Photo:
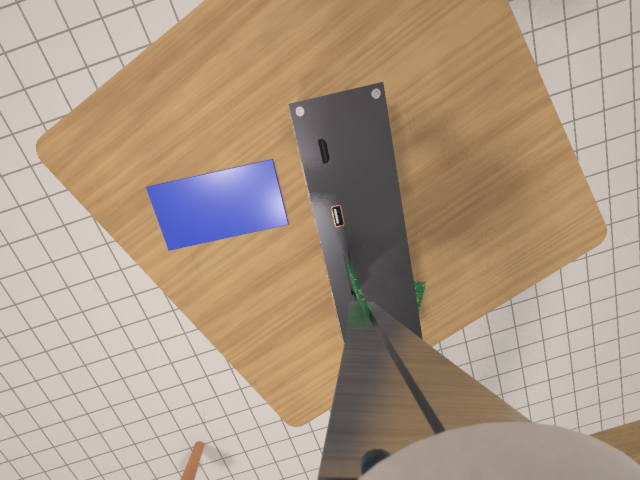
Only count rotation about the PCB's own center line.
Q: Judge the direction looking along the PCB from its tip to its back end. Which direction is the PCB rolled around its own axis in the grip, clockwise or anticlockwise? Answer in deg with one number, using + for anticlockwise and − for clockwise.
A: -16
